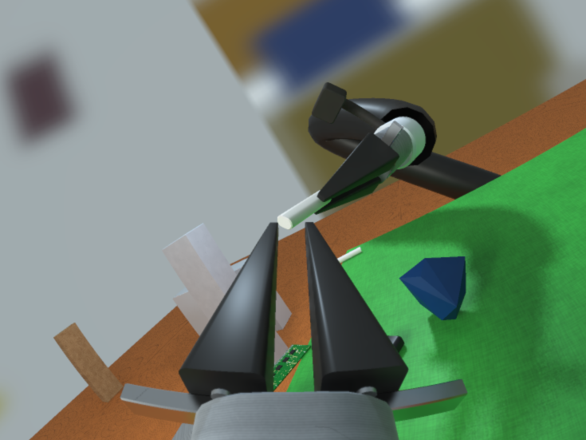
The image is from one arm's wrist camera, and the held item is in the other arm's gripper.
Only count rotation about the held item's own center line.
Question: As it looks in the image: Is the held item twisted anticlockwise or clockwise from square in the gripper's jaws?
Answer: Anticlockwise
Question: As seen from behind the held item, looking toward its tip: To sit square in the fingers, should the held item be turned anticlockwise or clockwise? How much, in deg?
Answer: Anticlockwise, 26 degrees
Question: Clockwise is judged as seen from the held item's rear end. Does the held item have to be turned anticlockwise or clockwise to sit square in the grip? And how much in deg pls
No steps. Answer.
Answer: Anticlockwise, 26 degrees
